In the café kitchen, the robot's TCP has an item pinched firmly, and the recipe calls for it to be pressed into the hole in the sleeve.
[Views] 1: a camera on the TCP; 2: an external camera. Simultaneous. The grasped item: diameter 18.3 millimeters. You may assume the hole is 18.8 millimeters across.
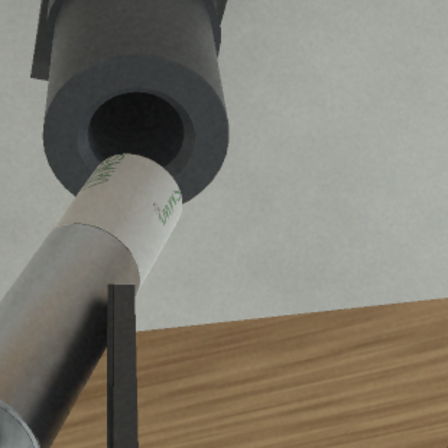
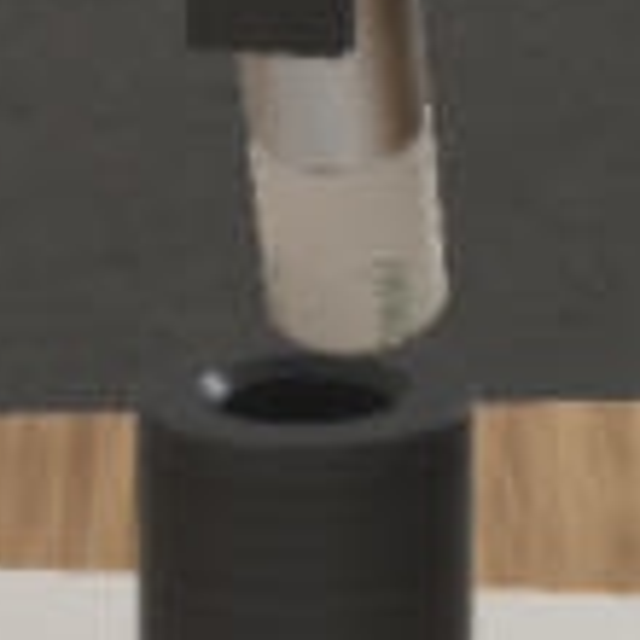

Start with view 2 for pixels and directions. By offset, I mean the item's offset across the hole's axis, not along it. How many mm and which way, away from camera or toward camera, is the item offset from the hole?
1.5 mm toward the camera.

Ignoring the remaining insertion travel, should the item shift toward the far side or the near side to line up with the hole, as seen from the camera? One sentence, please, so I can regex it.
It should shift toward the far side.

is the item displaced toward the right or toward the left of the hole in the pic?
toward the right

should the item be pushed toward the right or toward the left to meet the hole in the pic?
toward the left

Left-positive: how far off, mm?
-5.6 mm

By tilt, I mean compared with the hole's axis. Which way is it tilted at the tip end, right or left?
right

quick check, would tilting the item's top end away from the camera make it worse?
no

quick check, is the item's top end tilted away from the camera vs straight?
no

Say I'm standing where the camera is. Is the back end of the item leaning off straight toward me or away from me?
Toward
